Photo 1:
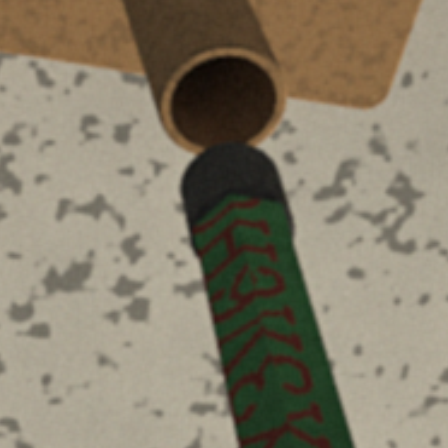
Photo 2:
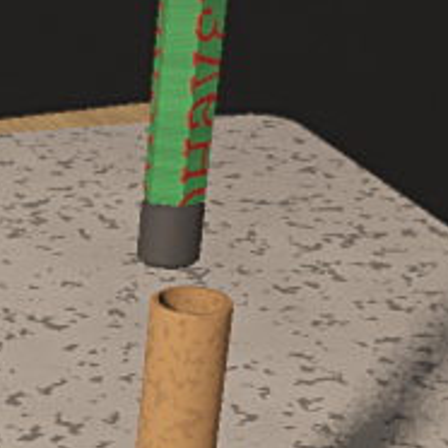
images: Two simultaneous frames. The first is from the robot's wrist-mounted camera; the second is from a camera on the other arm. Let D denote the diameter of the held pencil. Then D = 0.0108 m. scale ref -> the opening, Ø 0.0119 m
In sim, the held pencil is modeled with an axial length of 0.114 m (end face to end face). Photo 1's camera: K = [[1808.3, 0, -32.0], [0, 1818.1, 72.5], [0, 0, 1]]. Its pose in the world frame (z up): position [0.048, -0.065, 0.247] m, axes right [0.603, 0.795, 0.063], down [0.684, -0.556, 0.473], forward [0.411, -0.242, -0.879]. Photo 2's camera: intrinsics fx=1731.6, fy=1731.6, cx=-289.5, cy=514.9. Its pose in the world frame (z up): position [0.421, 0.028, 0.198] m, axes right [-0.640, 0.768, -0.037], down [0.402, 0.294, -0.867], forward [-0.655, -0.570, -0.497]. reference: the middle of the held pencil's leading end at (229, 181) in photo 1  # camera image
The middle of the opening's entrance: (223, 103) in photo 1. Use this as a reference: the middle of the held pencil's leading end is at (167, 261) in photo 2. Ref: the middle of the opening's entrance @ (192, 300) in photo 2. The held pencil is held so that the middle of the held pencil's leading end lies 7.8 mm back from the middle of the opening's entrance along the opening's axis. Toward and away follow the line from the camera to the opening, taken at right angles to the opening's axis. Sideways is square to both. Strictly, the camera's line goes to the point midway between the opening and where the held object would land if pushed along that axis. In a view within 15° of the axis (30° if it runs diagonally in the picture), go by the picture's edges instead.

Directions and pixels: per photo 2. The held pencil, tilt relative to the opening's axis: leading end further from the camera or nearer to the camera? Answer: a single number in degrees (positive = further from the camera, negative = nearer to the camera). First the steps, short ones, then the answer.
If it were straight, the held pencil would be seen about 69° from end-on
It's seen about 73° from end-on
Its back end leans 73 - 69 = 4° further from the camera, so its leading end points nearer to the camera
=> -4
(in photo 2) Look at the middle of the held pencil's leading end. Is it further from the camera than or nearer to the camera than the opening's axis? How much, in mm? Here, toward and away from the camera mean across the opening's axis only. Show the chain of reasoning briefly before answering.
Photo 2: leading end at (167, 261), opening at (192, 300)
Photo 1: leading end at (229, 181), opening at (223, 103)
Let g be the gap along the axis, d the offset away from photo 2's camera, and s the offset to the right in photo 2
s ≈ -4.9 mm
In photo 2 it looks 6.4 mm out along the axis: 0.92 g + 0.38 d = 6.4
In photo 1 it looks 8.1 mm out along the axis: 0.52 g - 0.66 d - 0.55 s = 8.1
Solving: g = 7.8 mm, d = -2.0 mm
=> Nearer, 2.0 mm
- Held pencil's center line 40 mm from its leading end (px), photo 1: (287, 410)
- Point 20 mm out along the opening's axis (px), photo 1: (260, 200)
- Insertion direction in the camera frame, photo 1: [-0.06, -0.47, 0.88]
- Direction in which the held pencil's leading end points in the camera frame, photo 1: [0.00, -0.45, 0.89]
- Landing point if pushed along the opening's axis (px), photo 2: (163, 302)
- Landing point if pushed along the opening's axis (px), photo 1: (215, 144)
